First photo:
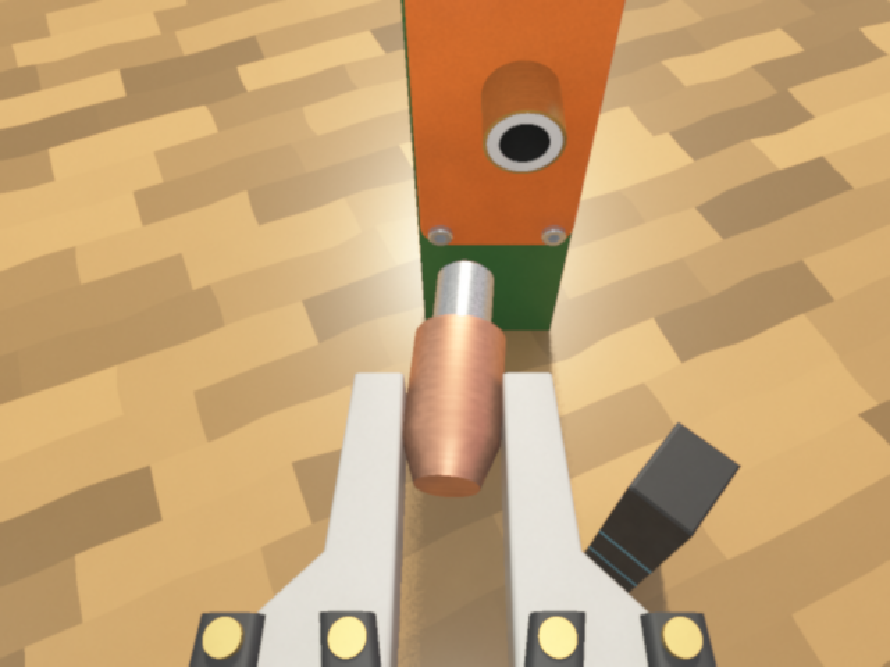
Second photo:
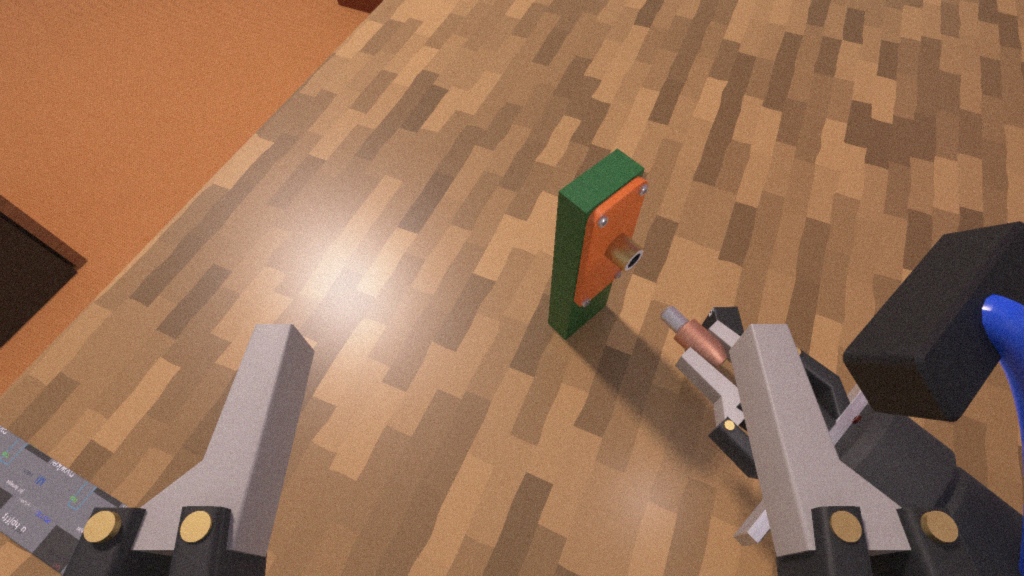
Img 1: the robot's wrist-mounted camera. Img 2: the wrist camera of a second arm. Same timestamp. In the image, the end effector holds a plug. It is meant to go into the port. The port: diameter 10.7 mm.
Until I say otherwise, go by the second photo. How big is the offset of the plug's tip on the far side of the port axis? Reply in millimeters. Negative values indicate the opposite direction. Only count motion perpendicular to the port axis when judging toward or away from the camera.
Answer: -6.7

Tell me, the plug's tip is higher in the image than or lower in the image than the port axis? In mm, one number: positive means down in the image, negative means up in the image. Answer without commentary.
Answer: 10.2

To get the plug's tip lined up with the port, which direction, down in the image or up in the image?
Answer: Up

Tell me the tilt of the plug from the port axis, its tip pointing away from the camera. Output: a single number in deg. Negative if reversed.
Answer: 3

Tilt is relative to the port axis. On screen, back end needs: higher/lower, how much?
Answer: Higher, 4°

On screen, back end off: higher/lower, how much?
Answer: Lower, 4°
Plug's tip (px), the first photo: (466, 272)
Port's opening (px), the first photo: (524, 143)
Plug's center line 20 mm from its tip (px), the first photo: (457, 370)
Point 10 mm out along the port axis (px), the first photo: (527, 179)
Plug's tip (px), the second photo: (665, 310)
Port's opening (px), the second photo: (634, 260)
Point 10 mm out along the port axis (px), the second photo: (647, 271)
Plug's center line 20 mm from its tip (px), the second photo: (692, 336)
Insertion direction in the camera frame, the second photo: [-0.67, -0.64, 0.37]
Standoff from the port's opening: 33.2 mm
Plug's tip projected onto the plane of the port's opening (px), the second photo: (619, 272)
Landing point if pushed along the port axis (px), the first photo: (465, 141)

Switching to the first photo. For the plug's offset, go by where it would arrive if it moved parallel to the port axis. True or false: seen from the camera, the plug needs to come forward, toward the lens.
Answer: False

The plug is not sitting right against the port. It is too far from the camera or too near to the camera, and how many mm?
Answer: Too near to the camera, by 1.4 mm.
